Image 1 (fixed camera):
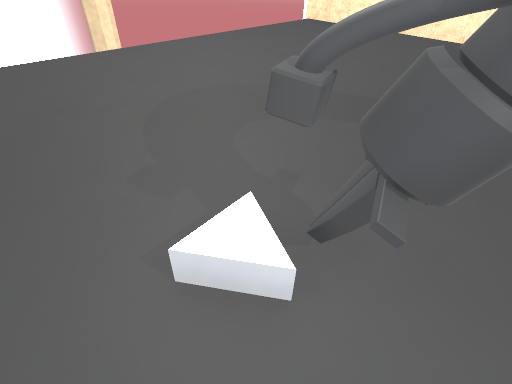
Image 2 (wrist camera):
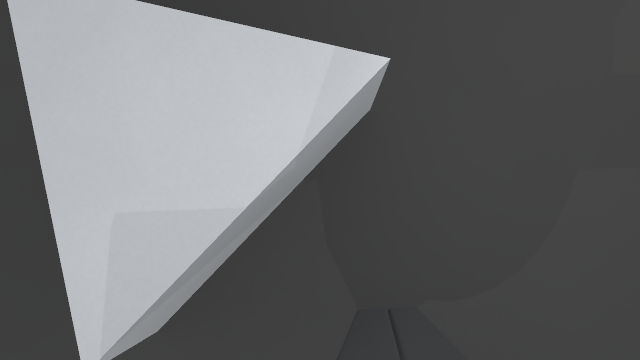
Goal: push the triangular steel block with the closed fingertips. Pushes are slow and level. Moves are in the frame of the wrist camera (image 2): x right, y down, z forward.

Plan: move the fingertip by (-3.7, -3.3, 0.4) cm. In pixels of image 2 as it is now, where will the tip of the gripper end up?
(224, 179)

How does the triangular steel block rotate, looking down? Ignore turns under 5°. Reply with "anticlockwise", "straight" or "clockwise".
straight
